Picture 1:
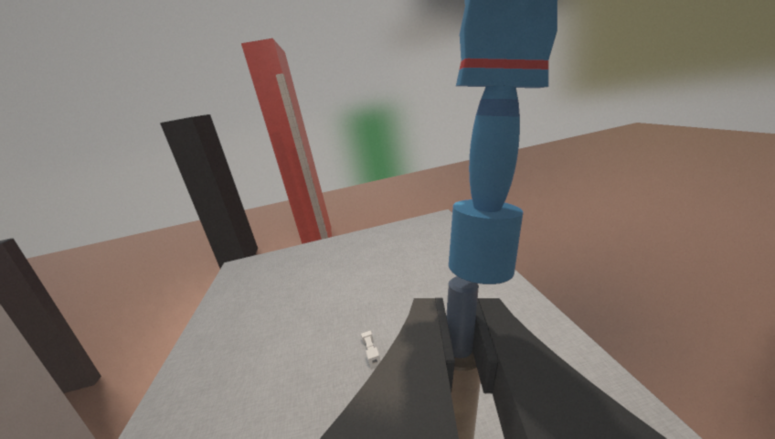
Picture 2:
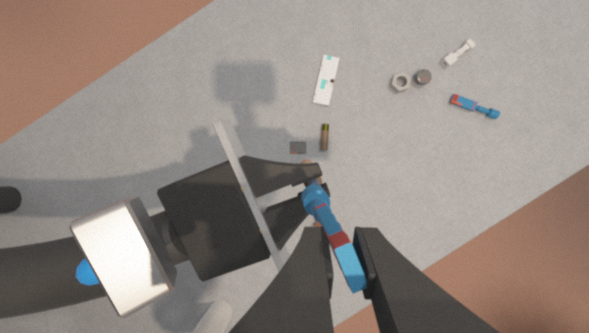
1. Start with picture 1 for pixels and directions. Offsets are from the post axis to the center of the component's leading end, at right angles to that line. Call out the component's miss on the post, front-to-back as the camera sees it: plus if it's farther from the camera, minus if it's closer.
-2.5 mm
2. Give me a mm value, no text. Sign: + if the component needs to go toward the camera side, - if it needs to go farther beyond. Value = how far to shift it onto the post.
-2.5
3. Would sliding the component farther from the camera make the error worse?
No
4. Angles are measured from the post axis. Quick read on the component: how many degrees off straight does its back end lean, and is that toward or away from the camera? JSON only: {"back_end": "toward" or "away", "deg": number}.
{"back_end": "away", "deg": 3.1}
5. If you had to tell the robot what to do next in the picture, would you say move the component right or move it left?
I'd say move it left.
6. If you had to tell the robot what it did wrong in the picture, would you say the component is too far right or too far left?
I'd say it's too far right.
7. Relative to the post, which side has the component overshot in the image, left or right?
Right
